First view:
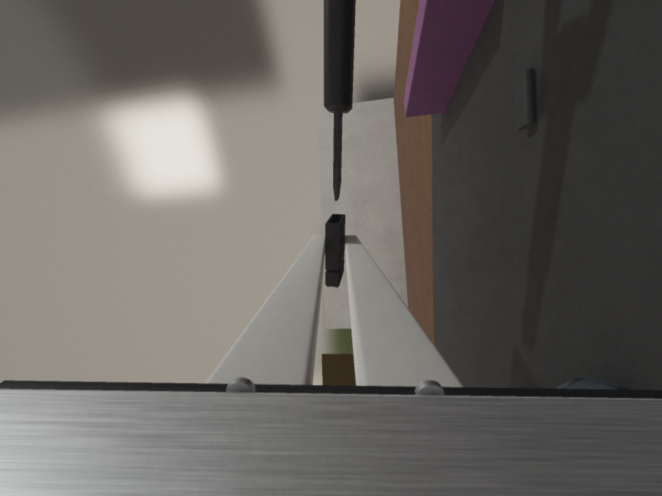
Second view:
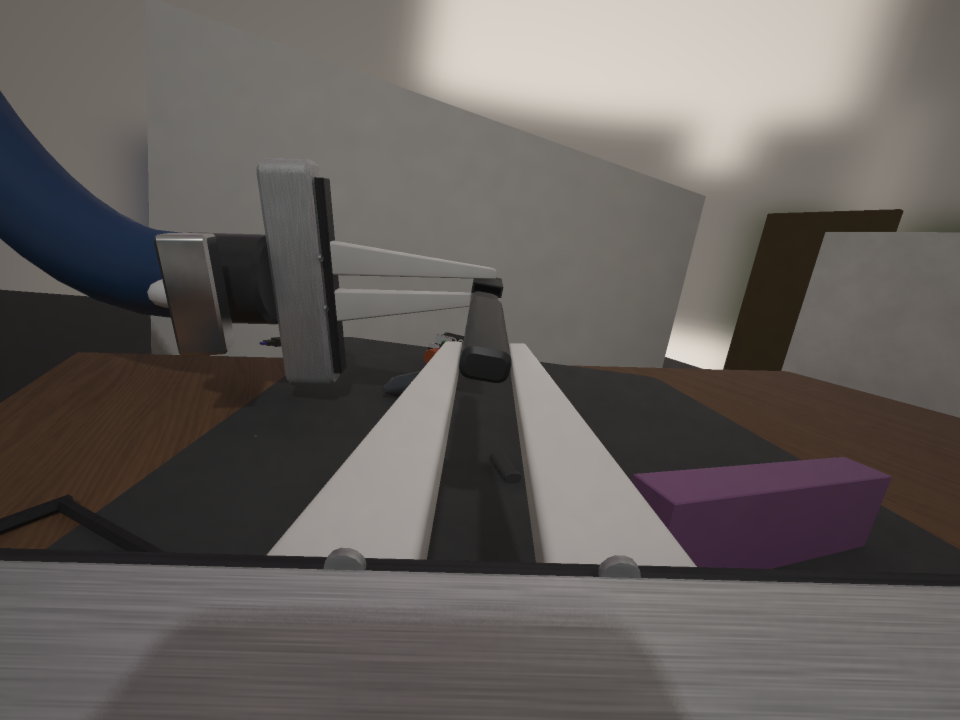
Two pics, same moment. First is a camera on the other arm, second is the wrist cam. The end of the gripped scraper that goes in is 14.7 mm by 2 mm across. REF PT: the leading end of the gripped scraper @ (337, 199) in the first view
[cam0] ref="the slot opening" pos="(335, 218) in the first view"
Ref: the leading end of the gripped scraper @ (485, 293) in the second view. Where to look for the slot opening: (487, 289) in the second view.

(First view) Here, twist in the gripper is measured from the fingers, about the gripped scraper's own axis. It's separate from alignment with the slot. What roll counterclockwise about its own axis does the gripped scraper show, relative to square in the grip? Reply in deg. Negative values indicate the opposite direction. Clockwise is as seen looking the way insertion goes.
-9
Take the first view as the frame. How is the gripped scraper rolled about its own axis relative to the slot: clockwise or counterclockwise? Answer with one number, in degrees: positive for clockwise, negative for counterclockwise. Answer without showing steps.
0
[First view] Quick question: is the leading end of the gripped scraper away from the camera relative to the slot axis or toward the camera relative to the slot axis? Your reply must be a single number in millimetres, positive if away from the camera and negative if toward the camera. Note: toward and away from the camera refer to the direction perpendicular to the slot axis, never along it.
-1
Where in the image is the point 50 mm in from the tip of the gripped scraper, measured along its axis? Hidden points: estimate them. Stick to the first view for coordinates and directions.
(338, 93)
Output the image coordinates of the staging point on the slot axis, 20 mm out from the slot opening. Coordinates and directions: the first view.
(336, 181)
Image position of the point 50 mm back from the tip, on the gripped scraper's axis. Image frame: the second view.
(485, 311)
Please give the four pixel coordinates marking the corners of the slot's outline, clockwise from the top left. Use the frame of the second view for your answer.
(474, 283), (501, 288), (499, 296), (473, 291)
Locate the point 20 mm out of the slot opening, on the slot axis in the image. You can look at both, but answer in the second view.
(487, 295)
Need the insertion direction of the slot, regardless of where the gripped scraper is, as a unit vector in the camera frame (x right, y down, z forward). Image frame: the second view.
[0.01, -0.33, 0.94]
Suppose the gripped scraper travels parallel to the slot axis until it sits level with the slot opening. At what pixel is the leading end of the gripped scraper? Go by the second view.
(485, 290)
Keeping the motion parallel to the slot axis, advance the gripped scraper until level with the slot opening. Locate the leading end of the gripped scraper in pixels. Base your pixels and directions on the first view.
(336, 219)
